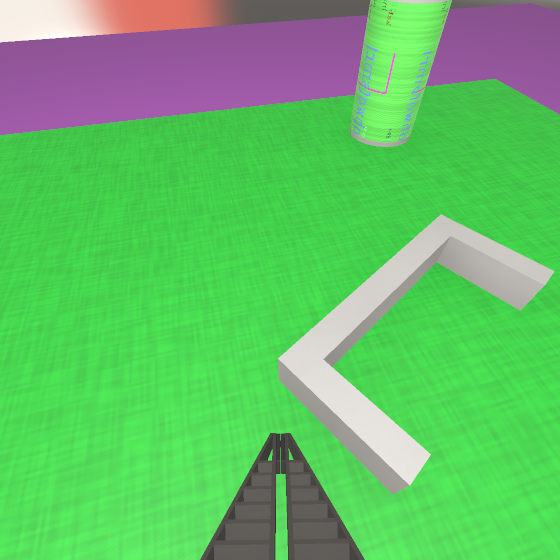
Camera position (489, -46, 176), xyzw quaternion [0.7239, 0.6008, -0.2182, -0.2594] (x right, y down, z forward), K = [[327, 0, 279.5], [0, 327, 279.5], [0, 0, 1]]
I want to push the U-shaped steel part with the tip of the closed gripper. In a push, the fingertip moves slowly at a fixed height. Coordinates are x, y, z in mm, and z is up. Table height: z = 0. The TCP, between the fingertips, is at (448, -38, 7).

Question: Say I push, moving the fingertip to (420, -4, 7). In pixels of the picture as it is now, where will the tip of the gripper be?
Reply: (333, 371)

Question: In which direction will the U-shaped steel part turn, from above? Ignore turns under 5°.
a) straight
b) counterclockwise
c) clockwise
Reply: a

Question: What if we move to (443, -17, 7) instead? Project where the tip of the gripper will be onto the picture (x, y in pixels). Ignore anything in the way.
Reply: (321, 420)

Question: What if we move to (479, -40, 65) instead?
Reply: (294, 501)
